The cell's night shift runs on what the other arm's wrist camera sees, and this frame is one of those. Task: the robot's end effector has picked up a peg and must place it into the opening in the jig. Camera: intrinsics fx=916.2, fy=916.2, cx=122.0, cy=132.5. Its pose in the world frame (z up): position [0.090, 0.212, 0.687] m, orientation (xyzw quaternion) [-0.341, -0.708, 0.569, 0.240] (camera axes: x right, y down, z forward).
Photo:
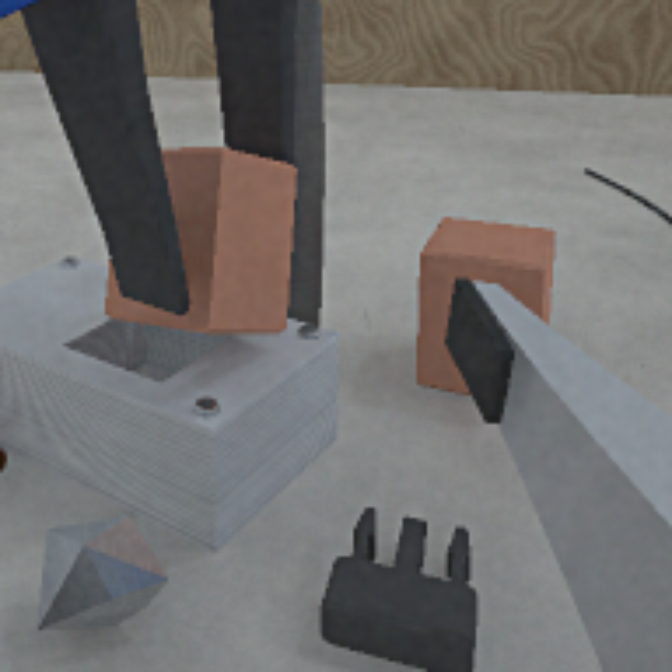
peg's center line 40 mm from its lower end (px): (207, 168)
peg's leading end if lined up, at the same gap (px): (149, 311)
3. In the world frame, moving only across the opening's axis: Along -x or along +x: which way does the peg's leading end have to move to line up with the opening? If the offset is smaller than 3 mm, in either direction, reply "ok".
ok
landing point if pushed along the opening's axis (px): (196, 353)
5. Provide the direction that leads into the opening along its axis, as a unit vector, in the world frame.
[0.00, 0.00, -1.00]
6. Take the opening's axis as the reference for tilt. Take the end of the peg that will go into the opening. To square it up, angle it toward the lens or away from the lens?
Away from the lens
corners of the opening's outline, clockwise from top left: (61, 345), (142, 302), (239, 331), (161, 383)
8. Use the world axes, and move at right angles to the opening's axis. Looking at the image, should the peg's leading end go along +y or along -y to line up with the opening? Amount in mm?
-y, 15 mm
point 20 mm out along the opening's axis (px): (147, 267)
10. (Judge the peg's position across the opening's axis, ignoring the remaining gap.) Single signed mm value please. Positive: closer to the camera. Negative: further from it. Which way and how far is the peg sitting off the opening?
9
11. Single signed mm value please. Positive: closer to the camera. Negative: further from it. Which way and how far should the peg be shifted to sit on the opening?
-9
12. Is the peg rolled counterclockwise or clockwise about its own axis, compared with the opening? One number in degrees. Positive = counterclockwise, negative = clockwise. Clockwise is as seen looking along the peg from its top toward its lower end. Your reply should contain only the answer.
-2
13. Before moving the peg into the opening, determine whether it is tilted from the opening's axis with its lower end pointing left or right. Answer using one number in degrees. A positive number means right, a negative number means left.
-7
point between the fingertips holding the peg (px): (213, 249)
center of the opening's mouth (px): (151, 338)
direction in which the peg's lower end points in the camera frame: [-0.09, 0.99, -0.13]
